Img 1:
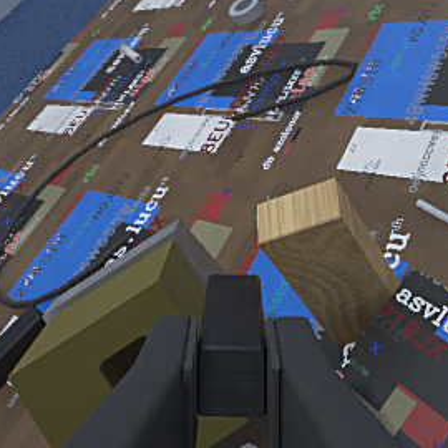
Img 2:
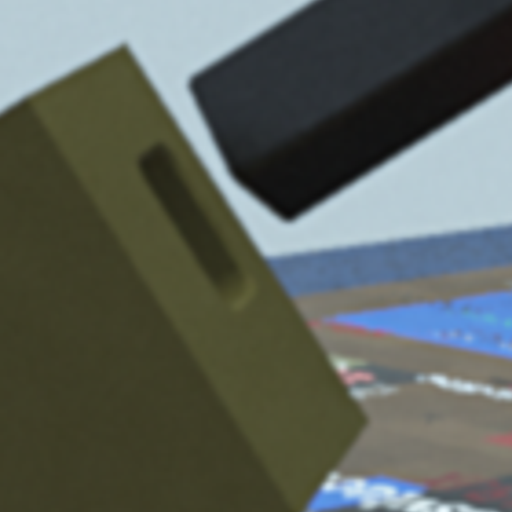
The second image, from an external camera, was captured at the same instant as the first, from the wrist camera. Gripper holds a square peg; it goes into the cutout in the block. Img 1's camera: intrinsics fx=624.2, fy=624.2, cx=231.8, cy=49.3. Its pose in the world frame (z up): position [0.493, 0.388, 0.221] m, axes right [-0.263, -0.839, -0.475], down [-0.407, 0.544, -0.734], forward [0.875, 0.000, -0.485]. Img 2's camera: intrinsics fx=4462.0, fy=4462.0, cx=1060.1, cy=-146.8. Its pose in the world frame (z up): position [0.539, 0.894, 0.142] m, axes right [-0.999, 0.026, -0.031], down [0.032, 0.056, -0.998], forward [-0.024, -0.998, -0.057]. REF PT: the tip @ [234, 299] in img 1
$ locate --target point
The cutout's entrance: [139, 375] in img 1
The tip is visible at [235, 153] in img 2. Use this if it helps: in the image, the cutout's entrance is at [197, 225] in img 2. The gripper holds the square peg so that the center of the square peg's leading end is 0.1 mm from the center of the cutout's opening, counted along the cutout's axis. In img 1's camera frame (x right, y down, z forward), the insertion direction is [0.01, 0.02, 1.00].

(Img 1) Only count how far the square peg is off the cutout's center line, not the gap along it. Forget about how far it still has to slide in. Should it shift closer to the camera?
No

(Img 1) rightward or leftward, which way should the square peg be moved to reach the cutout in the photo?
leftward

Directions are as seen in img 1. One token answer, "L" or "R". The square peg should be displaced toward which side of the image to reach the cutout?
L

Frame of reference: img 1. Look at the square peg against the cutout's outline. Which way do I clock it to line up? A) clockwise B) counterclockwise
B

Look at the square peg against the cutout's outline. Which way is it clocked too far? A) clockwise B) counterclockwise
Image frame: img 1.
A

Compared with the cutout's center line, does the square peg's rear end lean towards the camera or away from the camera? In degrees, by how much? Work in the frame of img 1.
0°

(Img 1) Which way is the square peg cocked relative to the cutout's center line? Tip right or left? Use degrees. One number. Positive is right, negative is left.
0

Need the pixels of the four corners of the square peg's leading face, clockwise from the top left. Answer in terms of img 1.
[210, 275], [257, 276], [257, 324], [210, 323]

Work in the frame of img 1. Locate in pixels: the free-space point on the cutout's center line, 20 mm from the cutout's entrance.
[126, 416]

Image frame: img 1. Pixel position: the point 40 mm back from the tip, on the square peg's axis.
[232, 371]

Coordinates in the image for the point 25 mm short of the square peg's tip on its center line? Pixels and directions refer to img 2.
[436, 27]

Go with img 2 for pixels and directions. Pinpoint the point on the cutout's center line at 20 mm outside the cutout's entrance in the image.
[370, 117]

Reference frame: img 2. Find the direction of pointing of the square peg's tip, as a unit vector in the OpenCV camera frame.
[-0.85, 0.53, 0.01]

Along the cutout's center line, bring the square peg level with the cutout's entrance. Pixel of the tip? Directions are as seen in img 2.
[233, 154]

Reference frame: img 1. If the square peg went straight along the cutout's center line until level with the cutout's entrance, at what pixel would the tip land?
[234, 299]

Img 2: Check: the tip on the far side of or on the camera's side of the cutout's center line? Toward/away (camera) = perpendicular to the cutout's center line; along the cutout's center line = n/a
far side

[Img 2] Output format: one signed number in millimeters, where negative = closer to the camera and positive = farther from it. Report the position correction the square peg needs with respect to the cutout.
-33.3

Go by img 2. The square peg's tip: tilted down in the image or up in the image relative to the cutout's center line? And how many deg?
0°
